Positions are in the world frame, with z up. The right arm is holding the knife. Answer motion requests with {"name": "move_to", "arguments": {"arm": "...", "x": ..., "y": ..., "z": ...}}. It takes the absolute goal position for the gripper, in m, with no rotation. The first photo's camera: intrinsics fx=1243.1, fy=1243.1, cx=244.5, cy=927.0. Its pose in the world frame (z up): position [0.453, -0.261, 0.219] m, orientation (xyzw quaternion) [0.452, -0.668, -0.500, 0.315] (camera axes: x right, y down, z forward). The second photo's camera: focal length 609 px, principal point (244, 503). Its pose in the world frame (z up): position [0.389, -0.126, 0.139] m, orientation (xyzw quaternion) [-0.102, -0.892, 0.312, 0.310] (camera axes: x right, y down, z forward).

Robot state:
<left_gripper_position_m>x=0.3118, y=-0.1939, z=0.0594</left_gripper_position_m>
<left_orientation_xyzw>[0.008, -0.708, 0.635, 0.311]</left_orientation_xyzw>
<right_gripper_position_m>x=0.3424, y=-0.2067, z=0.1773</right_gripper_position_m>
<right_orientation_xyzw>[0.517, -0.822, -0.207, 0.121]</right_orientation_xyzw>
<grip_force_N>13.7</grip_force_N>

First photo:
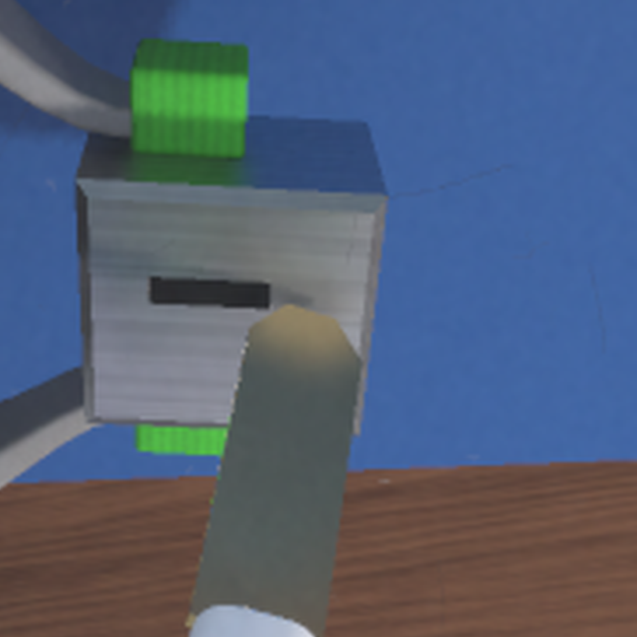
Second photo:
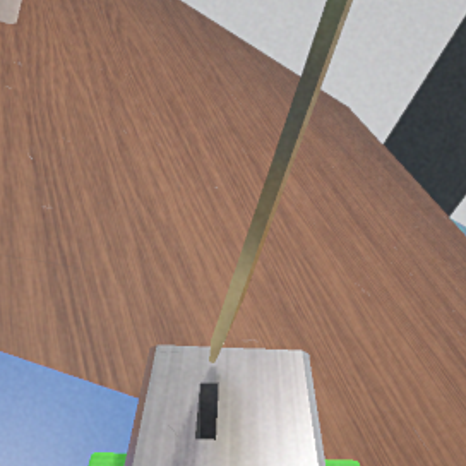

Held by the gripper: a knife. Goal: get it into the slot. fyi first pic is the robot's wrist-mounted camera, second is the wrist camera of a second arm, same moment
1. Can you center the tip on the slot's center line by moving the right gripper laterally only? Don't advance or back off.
{"name": "move_to", "arguments": {"arm": "right", "x": 0.3496, "y": -0.1941, "z": 0.1770}}

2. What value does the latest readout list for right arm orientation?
[0.517, -0.822, -0.207, 0.121]
